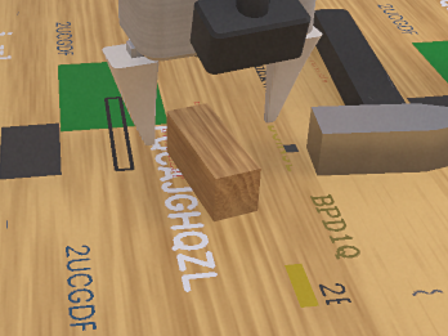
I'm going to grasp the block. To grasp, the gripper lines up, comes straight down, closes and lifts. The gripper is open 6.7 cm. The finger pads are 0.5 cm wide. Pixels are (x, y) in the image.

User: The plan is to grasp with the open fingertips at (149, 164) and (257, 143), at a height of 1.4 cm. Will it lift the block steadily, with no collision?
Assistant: Yes.
